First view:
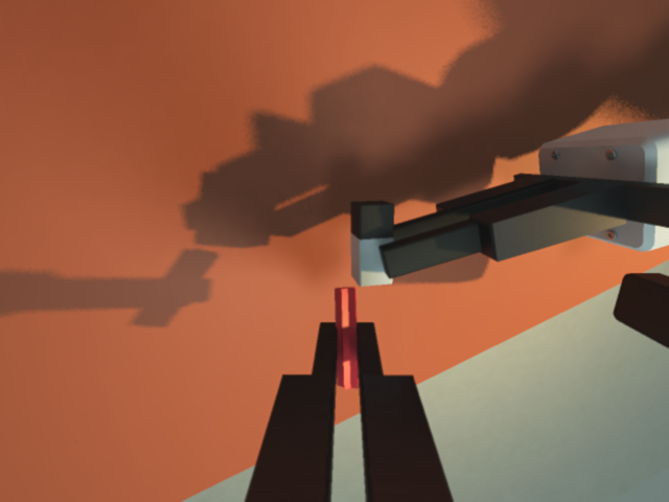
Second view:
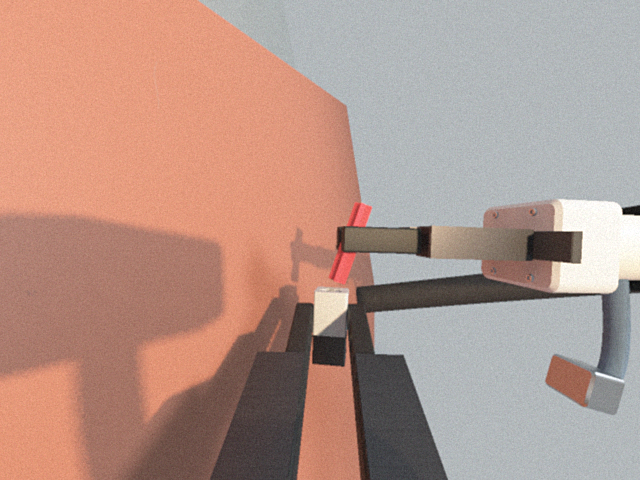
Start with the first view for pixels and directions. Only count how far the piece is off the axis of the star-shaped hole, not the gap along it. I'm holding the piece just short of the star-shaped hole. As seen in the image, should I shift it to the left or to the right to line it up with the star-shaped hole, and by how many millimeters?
To the right, 13.1 mm
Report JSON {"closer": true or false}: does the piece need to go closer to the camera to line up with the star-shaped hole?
{"closer": false}
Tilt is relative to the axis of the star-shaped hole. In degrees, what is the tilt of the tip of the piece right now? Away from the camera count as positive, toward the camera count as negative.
+17°
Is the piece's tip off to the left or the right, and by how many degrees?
The left, 2°
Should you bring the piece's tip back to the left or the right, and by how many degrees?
The right, 2°
